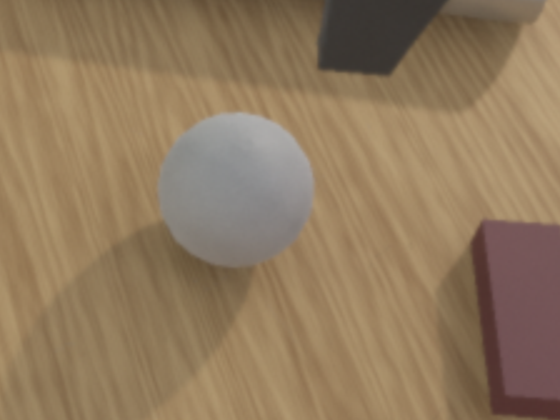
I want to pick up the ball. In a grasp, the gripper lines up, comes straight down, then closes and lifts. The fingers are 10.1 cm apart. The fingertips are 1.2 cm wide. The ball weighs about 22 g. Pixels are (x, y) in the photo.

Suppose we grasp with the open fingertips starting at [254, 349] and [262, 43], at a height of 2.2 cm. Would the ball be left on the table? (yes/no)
no
